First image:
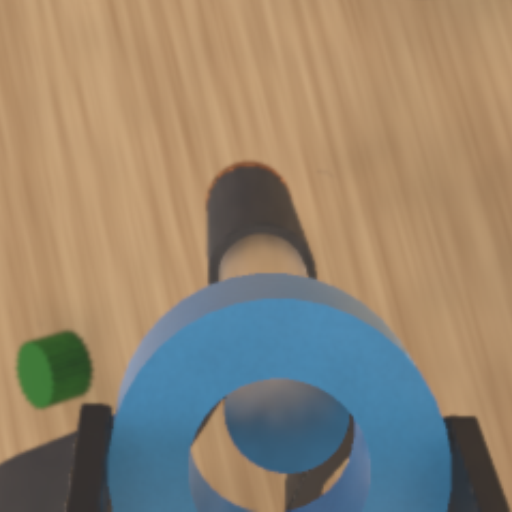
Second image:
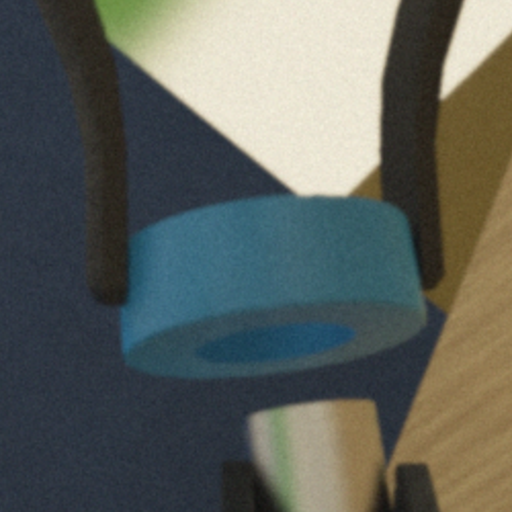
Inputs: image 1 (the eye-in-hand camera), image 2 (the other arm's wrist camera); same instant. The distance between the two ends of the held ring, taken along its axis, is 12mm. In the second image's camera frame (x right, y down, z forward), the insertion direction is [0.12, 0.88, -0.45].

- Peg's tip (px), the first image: [286, 411]
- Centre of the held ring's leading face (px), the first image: [270, 428]
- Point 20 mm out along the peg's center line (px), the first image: [300, 483]
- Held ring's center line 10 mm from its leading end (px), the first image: [277, 462]
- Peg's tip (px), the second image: [307, 412]
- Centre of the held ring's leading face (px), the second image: [275, 344]
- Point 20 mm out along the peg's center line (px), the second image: [282, 243]
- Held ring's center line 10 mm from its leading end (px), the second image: [264, 262]
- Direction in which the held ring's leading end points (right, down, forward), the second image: [0.11, 0.87, -0.48]
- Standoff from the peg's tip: 8 mm
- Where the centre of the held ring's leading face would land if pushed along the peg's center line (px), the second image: [285, 415]
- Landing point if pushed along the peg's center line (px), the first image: [267, 402]

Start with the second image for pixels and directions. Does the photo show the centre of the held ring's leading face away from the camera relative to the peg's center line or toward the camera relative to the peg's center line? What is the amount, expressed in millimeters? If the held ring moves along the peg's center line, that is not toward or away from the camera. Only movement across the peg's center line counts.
0 mm

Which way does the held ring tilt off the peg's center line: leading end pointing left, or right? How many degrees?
Left, 0.3 degrees

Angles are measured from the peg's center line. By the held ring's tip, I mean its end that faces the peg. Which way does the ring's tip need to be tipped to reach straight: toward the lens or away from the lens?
Away from the lens, by 2.2°.

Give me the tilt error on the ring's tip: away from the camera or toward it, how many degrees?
Toward the camera, 2.2°

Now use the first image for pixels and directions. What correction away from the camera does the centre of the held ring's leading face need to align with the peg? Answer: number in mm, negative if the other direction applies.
1

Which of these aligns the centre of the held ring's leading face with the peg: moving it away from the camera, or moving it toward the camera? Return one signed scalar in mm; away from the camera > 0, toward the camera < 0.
1

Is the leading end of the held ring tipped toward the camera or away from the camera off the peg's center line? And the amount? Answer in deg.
Away, 1.8 degrees
